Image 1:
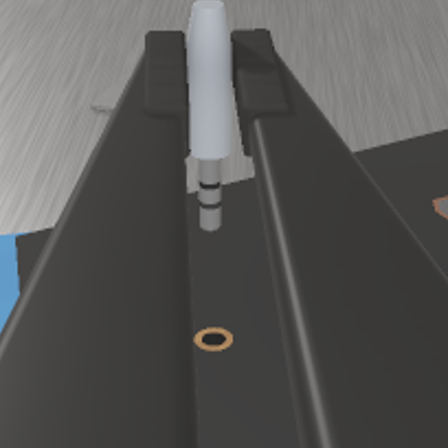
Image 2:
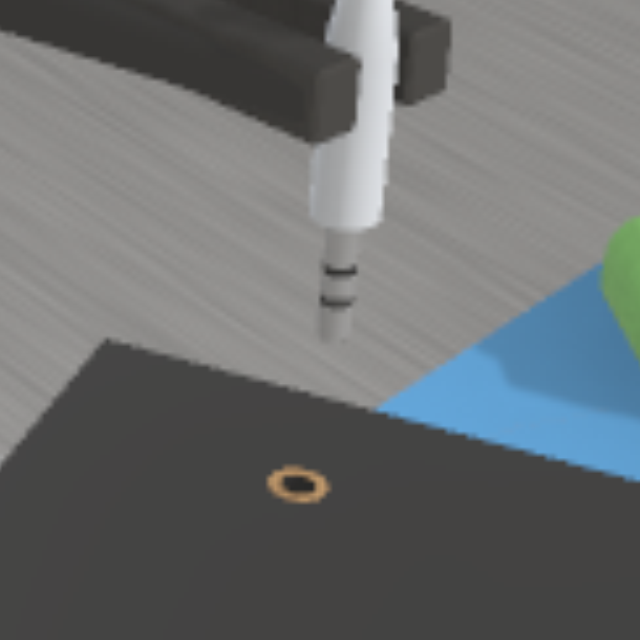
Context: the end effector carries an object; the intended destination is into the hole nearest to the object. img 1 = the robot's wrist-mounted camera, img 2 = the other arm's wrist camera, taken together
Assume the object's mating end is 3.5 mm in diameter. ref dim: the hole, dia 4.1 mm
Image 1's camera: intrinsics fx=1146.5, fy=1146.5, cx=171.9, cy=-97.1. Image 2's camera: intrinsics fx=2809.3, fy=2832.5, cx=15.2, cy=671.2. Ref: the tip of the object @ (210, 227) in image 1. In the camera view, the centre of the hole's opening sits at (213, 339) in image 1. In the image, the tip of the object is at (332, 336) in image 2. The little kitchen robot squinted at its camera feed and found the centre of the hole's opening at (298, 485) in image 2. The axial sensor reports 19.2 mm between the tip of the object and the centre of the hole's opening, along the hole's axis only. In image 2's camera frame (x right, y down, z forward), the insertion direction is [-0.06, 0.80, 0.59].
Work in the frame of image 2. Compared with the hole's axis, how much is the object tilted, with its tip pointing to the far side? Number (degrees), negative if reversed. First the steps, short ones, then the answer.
If it were straight, the object would be seen about 61° from end-on
It's seen about 61° from end-on
Its rear end leans 61 - 61 = 0°
Answer: 0
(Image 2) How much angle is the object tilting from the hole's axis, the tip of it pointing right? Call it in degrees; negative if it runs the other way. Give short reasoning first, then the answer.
Tip at (332, 336)
30 mm back along its center line: (359, 64)
If it were straight, that would be at (372, 66)
The difference has a component of 13.4 px left
At about 10.27 px/mm, that's 13.4 / 10.27 = 1.3 mm
Its rear end leans asin(1.3 / 30) = 2° that way, so its tip points right
Answer: 2
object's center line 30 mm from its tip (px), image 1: (208, 55)
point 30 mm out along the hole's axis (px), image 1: (207, 171)
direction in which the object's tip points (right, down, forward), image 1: [0.02, 0.97, 0.25]
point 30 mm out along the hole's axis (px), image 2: (334, 236)
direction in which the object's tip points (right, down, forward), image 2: [-0.02, 0.81, 0.59]
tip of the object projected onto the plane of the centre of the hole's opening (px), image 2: (309, 492)
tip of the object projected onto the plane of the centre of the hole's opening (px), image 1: (214, 332)
